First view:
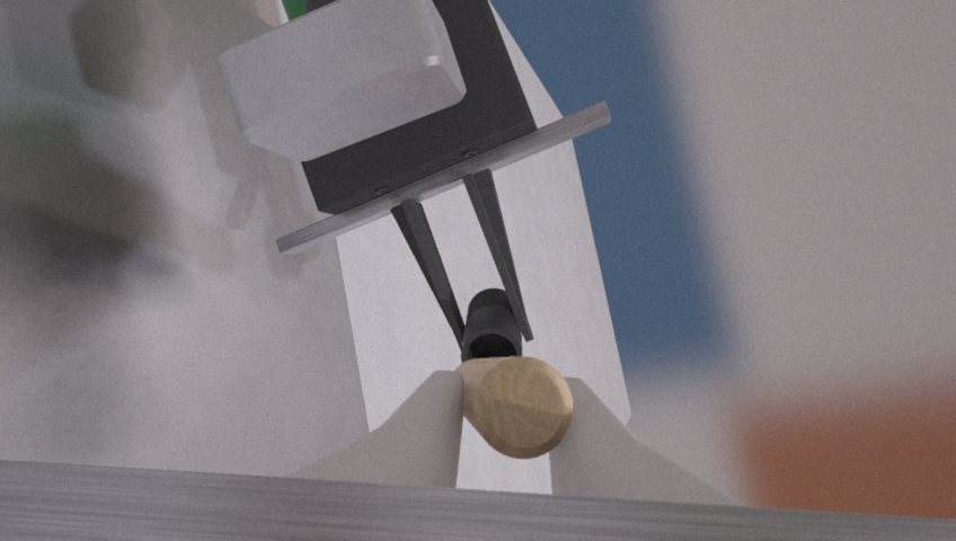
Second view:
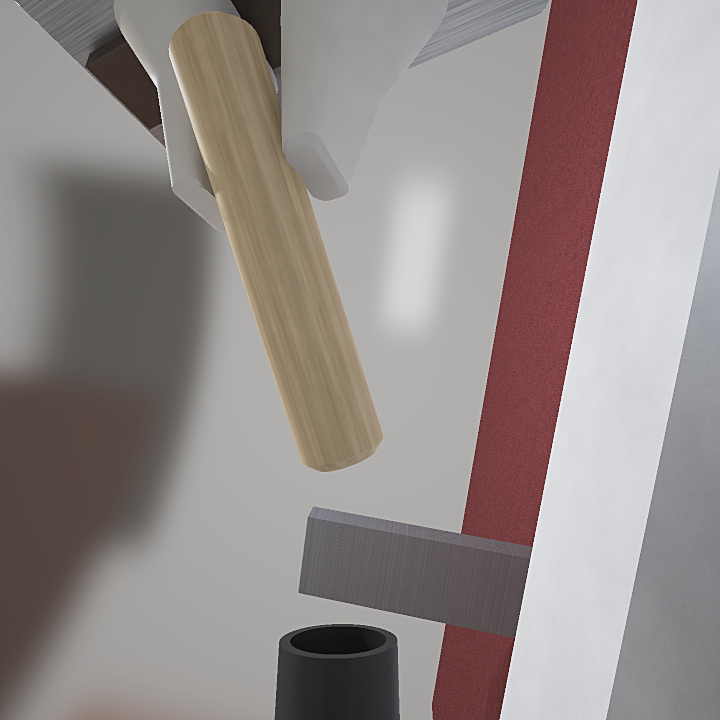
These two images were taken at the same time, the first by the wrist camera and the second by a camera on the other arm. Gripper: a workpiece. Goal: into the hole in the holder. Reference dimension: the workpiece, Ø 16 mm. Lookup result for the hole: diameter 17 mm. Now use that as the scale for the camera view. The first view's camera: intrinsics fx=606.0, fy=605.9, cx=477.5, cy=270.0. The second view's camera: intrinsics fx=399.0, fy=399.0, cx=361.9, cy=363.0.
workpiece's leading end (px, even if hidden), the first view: (476, 387)
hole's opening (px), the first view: (491, 356)
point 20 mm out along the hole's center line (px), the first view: (490, 387)
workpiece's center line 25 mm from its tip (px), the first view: (486, 391)
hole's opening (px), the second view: (338, 638)
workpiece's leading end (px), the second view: (346, 457)
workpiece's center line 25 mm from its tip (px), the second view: (305, 330)
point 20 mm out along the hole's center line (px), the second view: (340, 517)
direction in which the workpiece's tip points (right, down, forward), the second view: [0.30, 0.95, 0.05]
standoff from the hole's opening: 31 mm
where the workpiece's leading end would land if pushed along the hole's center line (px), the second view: (343, 651)
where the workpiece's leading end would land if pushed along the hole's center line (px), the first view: (480, 340)

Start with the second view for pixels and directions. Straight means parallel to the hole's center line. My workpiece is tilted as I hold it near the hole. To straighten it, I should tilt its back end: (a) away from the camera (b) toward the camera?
a

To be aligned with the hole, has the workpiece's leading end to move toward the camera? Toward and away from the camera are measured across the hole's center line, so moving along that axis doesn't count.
no

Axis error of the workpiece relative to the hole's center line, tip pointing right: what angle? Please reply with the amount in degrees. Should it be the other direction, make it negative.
18.2

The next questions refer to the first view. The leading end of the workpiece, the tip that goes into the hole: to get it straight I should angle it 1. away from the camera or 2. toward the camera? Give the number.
2

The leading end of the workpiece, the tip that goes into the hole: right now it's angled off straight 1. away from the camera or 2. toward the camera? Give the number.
1
